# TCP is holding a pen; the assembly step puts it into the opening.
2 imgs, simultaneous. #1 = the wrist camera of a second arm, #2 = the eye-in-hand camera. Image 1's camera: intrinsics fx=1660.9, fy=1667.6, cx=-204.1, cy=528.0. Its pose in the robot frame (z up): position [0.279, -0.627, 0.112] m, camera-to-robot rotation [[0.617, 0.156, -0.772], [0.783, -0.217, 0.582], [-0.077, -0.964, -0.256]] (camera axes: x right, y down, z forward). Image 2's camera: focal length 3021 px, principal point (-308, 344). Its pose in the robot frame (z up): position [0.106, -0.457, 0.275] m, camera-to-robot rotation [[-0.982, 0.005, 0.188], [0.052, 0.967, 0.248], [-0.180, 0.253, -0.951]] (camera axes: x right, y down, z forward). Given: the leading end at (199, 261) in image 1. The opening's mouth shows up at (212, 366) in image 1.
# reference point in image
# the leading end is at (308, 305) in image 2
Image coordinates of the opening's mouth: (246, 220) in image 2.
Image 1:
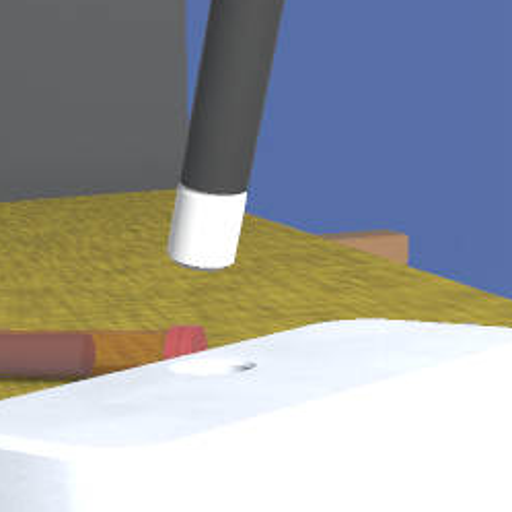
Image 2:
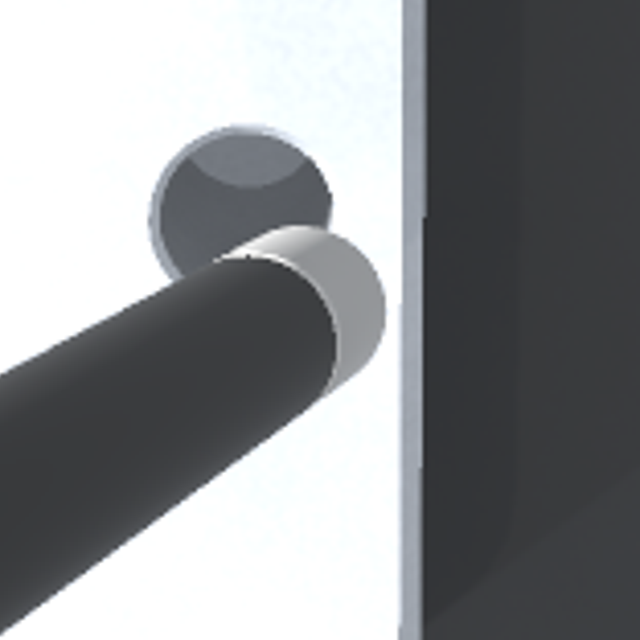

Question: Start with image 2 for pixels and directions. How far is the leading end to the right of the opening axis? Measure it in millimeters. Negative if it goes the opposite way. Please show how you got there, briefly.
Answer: Leading end at (308, 305), opening at (246, 220)
Gap along the axis ≈ 16.6 mm
Pushed straight in, it lands at (304, 249)
Its miss has a component of 59.5 px right
Scale that way ≈ 14.44 px/mm
Offset = 59.5 / 14.44 = 4.1 mm
=> +4.1
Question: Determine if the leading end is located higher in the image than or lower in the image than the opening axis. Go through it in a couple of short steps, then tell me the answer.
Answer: Leading end at (308, 305), opening at (246, 220)
Gap along the axis ≈ 16.6 mm
Pushed straight in, it lands at (304, 249)
Its miss has a component of 26.1 px toward the bottom of the picture
Scale that way ≈ 13.86 px/mm
Offset = 26.1 / 13.86 = 1.9 mm
=> Lower
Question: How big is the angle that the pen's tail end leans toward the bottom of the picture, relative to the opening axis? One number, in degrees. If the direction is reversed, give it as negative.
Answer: -3
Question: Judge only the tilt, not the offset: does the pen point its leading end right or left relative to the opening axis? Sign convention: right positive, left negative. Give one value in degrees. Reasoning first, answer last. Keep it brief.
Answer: Leading end at (308, 305)
50 mm back along its center line: (35, 476)
If it were straight, that would be at (321, 548)
The difference has a component of 289.3 px left
At about 20.2 px/mm, that's 289.3 / 20.2 = 14.3 mm
Its tail end leans asin(14.3 / 50) = 17° that way, so its leading end points right
=> +17
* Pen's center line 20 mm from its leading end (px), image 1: (221, 140)
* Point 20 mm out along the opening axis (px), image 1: (210, 242)
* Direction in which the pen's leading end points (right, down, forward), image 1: [-0.05, 0.86, 0.50]
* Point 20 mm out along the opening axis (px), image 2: (245, 287)
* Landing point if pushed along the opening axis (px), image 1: (200, 362)
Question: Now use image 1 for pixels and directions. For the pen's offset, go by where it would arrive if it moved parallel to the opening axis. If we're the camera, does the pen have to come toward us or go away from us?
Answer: toward us
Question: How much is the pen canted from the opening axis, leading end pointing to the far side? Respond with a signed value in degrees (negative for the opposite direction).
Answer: +13
